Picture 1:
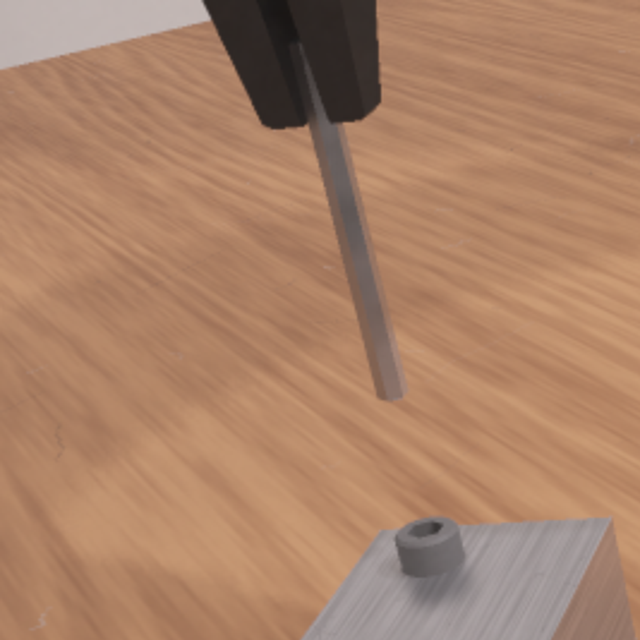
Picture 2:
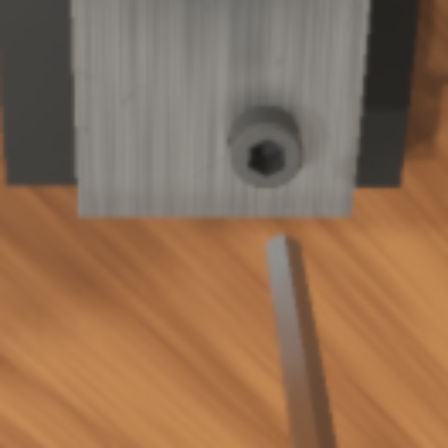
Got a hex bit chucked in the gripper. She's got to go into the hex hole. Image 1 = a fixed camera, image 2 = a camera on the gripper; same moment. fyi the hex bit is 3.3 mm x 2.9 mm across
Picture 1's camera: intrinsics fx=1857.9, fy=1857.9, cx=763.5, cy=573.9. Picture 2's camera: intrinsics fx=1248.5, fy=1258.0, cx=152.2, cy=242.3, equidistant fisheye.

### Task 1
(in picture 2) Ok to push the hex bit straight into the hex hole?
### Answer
Yes. It's lined up and straight, so slide it straight in.
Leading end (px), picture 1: (393, 396)
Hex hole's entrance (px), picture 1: (425, 529)
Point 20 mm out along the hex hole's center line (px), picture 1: (382, 356)
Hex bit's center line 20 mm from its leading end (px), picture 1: (347, 210)
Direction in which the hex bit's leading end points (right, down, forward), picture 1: [0.14, 0.88, 0.46]
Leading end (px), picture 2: (282, 249)
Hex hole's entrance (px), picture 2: (267, 158)
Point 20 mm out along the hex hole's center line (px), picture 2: (287, 276)
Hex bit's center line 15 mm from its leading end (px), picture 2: (299, 358)
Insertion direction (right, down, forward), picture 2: [0.00, -0.53, 0.85]
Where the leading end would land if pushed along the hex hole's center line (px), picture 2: (267, 160)
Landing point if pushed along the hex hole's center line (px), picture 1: (426, 528)
